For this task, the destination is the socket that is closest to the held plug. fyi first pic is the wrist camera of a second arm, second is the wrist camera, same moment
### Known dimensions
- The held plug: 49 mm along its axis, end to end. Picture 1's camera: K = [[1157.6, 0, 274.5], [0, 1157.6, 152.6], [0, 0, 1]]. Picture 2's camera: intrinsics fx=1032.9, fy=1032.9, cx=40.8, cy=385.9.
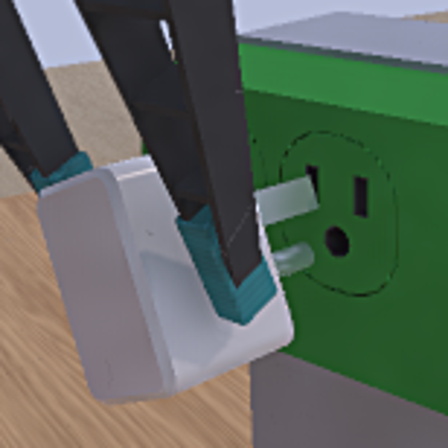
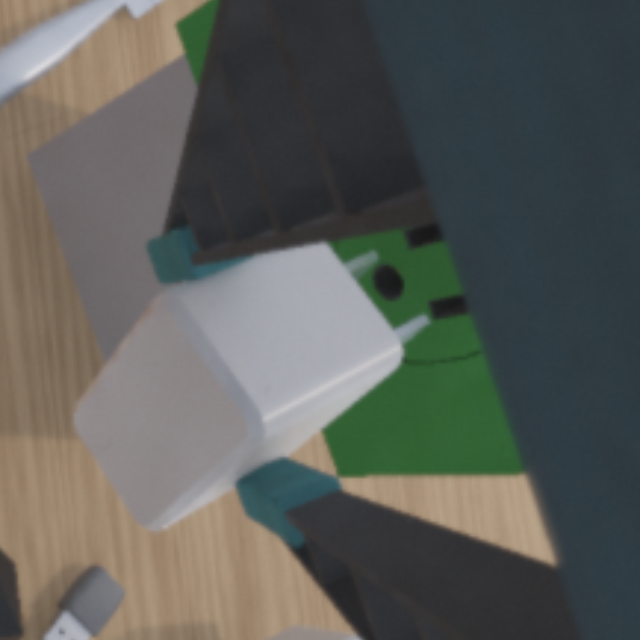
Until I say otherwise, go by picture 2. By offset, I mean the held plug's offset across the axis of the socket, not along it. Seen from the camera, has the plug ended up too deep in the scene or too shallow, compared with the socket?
Too shallow
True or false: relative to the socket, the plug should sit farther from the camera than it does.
True
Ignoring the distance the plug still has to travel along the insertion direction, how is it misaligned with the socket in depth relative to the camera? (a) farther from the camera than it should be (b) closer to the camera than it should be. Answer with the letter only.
b
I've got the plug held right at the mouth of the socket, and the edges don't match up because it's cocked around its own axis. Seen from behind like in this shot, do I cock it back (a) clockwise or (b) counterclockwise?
a
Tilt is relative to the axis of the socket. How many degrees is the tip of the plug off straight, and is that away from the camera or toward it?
2.9°, away from the camera
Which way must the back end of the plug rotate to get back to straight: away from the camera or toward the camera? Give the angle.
Away from the camera, 2.9°
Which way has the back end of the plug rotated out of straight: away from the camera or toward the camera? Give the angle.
Toward the camera, 2.9°
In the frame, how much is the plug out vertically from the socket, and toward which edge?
2.5 mm, toward the bottom edge
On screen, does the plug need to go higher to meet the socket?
Yes
